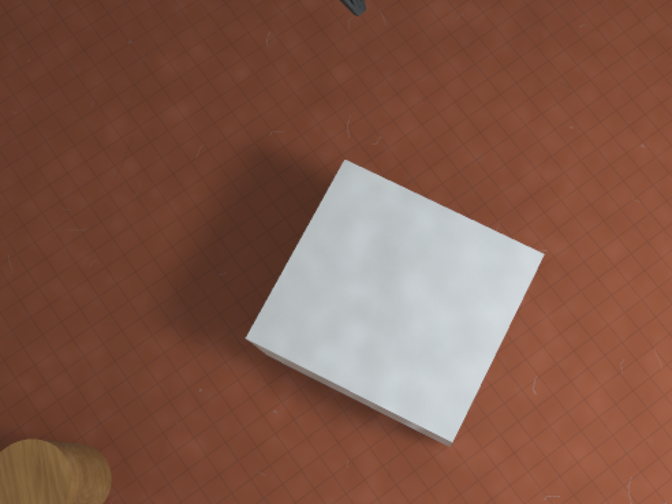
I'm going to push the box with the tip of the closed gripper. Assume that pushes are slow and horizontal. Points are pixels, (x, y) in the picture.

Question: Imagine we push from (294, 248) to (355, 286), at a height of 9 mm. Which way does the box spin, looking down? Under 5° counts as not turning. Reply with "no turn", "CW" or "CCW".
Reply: no turn
